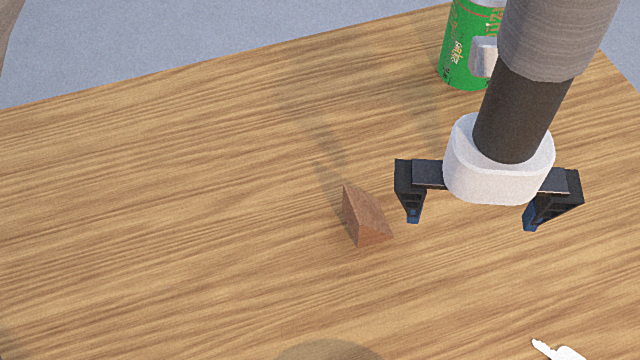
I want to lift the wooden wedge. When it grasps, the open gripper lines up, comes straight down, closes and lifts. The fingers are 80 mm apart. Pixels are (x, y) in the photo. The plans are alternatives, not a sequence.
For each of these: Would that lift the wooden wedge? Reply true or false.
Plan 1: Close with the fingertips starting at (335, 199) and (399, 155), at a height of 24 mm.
false
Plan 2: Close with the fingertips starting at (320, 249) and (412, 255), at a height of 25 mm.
false
